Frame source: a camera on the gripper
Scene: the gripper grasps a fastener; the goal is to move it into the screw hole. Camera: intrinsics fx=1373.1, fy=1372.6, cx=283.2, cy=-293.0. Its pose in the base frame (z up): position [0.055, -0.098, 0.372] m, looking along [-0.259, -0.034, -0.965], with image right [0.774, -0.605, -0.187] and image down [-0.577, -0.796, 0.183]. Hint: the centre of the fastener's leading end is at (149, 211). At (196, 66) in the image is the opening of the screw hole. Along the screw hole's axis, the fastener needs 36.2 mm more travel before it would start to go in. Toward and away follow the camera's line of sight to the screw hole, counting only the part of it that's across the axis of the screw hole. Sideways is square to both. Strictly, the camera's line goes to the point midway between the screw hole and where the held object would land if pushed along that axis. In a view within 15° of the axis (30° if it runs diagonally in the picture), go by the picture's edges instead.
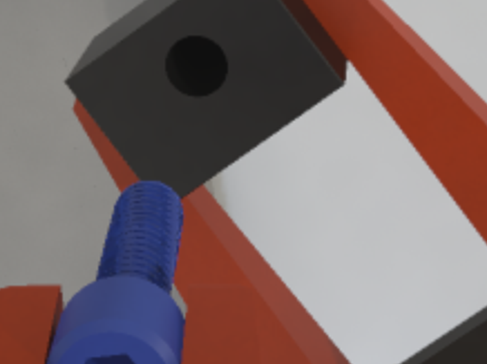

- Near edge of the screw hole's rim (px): (208, 38)
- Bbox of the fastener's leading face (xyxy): [115, 179, 183, 243]
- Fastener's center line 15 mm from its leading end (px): (133, 284)
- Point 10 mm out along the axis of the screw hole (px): (184, 93)
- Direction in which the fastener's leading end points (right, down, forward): [0.01, -0.13, 0.99]
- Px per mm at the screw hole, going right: 7.2
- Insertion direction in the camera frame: [0.09, -0.10, 0.99]
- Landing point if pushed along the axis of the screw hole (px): (197, 91)
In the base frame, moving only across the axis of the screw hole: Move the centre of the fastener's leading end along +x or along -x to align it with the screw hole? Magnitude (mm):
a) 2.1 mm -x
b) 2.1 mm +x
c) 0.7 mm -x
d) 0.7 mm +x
b
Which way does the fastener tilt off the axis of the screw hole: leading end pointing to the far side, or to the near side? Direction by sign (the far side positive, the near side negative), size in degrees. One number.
0
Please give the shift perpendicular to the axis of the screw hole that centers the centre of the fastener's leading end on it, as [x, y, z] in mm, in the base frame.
[2.1, 3.0, -0.3]
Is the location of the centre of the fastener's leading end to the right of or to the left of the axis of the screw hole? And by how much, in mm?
1.5 mm right
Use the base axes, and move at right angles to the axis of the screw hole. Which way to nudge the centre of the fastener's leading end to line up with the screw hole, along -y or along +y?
+y
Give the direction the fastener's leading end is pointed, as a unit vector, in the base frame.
[-0.18, 0.06, -0.98]
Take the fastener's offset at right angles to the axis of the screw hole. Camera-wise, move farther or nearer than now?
Nearer
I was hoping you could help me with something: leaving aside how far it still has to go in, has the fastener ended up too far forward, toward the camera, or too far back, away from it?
back
